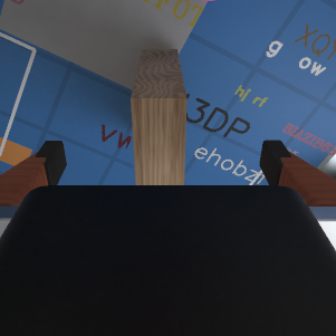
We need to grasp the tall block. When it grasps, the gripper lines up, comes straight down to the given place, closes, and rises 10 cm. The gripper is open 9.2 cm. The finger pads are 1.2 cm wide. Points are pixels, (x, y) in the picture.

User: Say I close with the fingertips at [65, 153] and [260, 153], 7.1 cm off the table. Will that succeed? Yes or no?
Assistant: Yes
